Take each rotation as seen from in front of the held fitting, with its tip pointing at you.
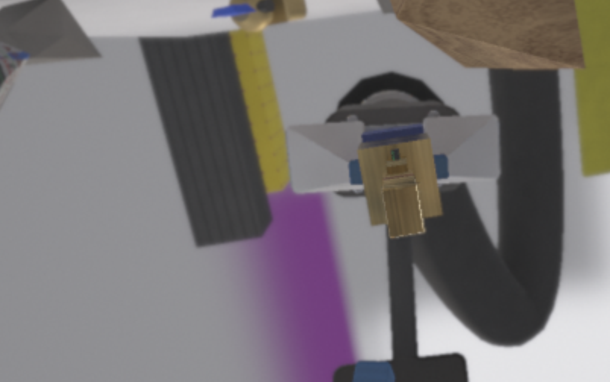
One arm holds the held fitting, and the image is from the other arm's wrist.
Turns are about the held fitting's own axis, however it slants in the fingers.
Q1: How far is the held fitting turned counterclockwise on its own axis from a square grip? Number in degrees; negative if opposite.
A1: 6
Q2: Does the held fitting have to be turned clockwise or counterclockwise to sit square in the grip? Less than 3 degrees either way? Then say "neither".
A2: clockwise
